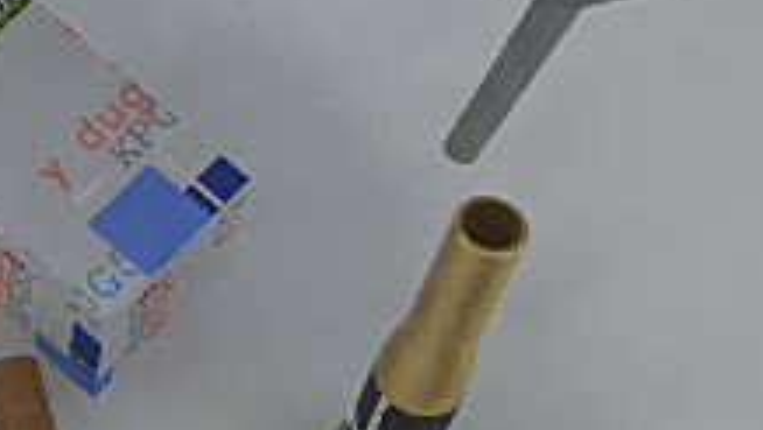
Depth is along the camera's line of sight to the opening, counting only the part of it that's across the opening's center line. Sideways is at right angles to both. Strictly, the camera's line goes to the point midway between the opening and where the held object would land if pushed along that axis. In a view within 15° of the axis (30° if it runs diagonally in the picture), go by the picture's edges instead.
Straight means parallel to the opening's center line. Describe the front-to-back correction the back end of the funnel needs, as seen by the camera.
Leaning toward the camera

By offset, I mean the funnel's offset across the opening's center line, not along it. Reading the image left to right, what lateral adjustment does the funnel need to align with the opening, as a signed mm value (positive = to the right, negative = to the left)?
+9.7 mm

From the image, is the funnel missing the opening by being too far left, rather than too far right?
Yes

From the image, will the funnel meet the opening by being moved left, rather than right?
No

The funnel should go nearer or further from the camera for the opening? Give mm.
Nearer, 8.8 mm.

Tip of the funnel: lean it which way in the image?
Right

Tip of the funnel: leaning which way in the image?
Left

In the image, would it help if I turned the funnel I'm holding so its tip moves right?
Yes
